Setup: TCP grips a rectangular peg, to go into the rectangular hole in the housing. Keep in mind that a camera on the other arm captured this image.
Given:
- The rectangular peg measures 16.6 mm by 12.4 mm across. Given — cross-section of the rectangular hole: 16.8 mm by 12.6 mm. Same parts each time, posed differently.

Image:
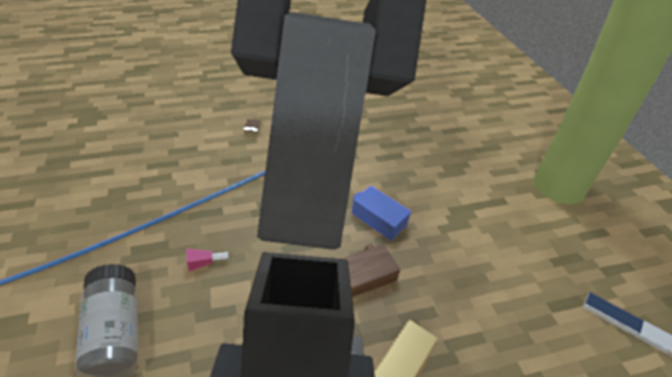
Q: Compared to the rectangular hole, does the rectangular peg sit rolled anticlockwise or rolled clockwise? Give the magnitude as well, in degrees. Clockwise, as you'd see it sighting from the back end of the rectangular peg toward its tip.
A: anticlockwise, 3°
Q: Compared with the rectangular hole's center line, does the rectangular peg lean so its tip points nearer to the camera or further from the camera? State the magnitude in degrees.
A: nearer, 6°
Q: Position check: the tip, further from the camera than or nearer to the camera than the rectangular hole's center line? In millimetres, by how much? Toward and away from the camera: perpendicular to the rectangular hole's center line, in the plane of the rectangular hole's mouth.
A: nearer, 1.5 mm
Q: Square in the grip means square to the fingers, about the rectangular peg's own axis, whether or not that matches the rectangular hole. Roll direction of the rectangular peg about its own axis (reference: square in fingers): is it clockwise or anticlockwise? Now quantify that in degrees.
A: 0°

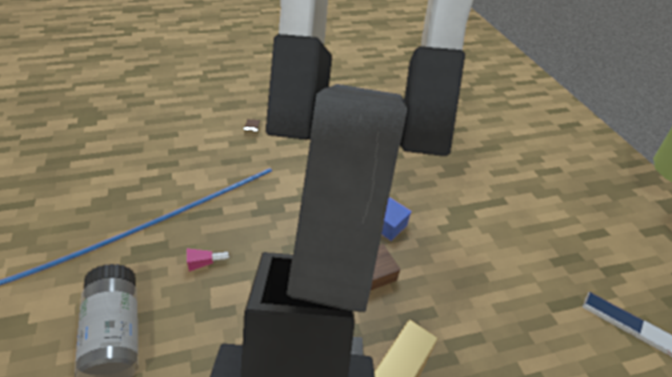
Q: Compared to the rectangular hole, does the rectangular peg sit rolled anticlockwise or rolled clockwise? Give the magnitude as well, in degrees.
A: clockwise, 8°
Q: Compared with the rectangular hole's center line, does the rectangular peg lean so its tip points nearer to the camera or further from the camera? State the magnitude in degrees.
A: 0°
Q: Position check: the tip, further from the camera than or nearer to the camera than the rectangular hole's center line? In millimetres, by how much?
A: nearer, 0.6 mm
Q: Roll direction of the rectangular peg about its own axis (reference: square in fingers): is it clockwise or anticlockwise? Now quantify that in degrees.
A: 0°

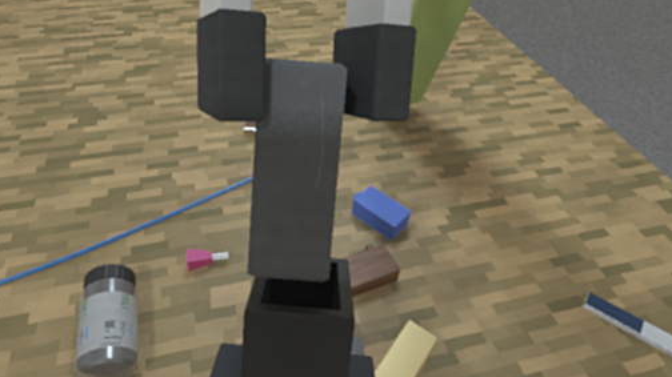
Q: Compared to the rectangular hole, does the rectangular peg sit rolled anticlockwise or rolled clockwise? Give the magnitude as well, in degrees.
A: anticlockwise, 1°
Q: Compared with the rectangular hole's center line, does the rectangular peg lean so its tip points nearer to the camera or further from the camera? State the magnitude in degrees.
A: nearer, 6°
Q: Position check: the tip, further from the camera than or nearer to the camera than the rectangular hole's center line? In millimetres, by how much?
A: nearer, 0.7 mm
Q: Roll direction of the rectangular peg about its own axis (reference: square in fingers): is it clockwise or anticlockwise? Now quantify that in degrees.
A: clockwise, 23°

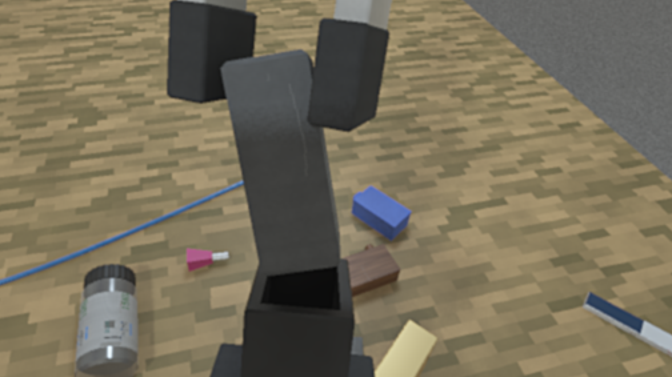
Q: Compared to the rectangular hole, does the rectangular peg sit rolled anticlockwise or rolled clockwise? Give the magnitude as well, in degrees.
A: clockwise, 1°
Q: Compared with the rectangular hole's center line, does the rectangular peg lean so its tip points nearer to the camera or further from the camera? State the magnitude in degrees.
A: nearer, 5°
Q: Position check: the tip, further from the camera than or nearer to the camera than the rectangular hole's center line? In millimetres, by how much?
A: 0.0 mm
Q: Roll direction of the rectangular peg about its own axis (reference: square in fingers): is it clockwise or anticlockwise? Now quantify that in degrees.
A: anticlockwise, 17°

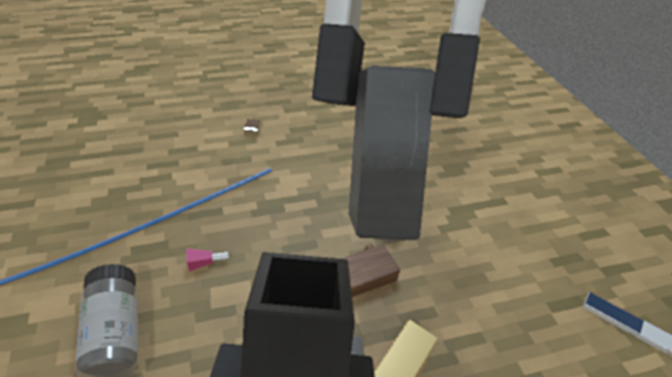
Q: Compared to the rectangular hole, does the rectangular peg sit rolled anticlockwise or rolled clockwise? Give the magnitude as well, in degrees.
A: anticlockwise, 2°
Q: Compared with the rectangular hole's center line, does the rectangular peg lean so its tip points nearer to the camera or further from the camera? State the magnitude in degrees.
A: nearer, 6°
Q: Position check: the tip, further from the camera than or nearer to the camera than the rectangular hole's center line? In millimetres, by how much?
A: further, 19.8 mm
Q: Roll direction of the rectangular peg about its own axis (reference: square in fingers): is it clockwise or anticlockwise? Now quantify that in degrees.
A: anticlockwise, 15°

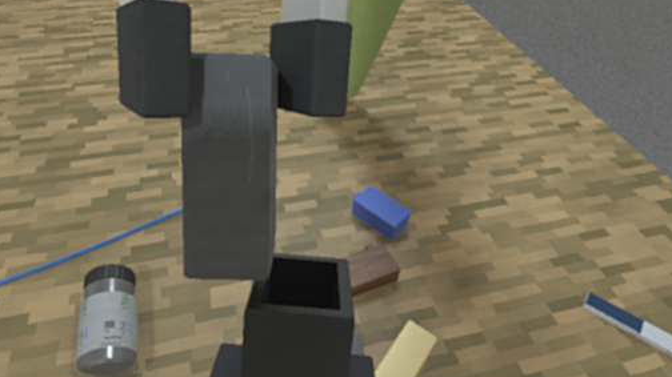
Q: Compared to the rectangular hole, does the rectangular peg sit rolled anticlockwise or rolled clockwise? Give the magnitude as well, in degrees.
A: anticlockwise, 2°
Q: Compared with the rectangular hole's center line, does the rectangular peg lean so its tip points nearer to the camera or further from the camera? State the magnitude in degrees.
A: nearer, 7°
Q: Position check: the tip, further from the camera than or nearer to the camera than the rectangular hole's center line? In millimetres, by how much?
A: nearer, 2.1 mm
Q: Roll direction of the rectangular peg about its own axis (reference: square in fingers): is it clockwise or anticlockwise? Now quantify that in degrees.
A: clockwise, 29°

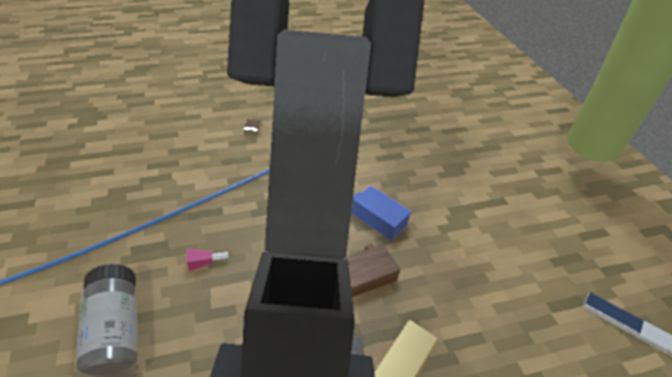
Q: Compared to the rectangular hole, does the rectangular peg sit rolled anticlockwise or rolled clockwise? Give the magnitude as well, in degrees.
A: 0°
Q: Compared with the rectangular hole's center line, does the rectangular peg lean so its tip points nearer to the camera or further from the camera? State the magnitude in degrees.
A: 0°
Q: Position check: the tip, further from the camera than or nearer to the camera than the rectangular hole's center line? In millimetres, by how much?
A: 0.0 mm
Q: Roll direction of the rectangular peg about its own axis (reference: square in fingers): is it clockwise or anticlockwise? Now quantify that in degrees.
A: 0°
